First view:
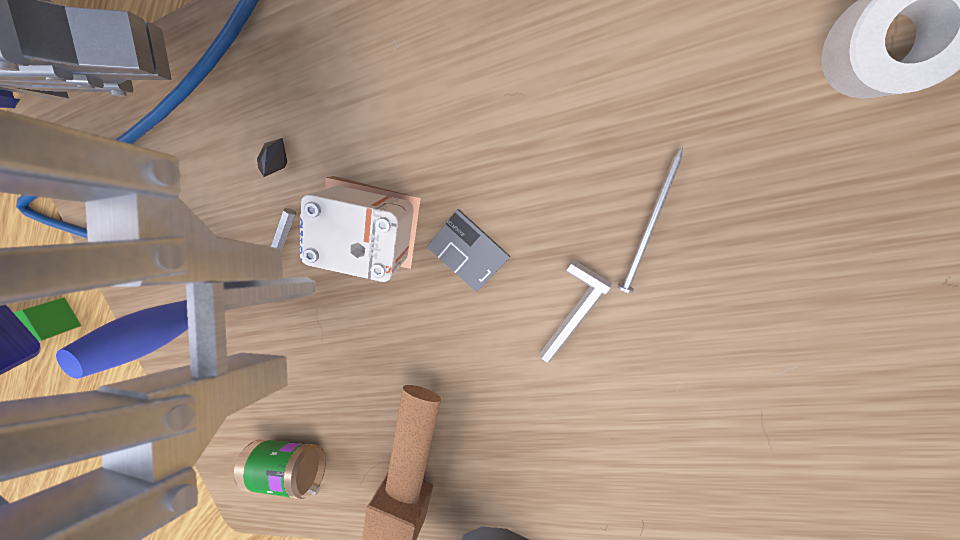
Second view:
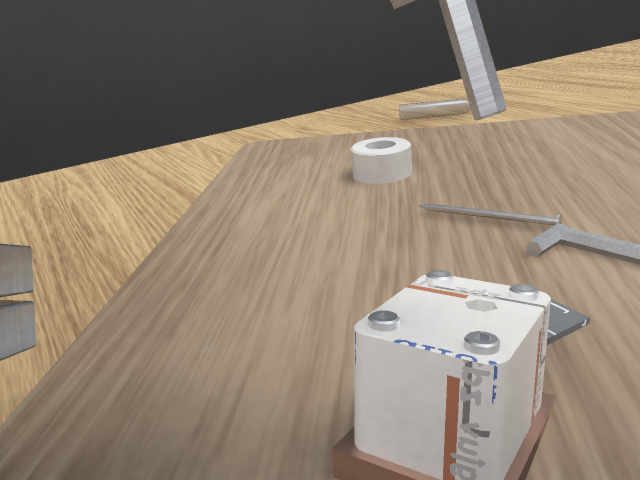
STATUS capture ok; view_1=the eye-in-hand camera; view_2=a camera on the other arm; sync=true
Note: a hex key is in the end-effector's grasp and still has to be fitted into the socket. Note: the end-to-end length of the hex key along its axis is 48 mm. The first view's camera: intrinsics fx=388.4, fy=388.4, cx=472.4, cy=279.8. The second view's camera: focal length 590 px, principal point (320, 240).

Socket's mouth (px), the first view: (357, 250)
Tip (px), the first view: (307, 286)
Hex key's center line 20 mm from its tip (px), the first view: (273, 290)
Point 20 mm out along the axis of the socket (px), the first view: (337, 266)
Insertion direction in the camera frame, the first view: [0.11, -0.37, 0.92]
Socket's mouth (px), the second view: (481, 305)
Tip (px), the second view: (490, 115)
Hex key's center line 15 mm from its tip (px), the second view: (468, 41)
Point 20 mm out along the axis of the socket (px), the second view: (486, 215)
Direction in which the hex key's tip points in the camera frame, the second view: [0.31, 0.95, 0.09]
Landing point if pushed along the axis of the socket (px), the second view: (479, 307)
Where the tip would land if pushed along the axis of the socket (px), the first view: (355, 249)
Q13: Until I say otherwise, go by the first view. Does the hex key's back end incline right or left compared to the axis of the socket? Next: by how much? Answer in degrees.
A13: 3 degrees right
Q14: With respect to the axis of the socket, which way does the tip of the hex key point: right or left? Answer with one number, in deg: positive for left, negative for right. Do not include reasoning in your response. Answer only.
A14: 3
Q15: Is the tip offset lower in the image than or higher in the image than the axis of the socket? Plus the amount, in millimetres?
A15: 0.2 mm higher
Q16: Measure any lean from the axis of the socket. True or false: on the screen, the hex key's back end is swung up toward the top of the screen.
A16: True
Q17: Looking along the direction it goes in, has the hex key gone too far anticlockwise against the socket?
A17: Yes
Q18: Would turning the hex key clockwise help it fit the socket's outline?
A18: Yes.
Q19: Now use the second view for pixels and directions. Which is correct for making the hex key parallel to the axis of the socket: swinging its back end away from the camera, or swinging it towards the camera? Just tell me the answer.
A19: Towards
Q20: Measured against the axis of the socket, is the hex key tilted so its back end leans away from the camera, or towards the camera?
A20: Away
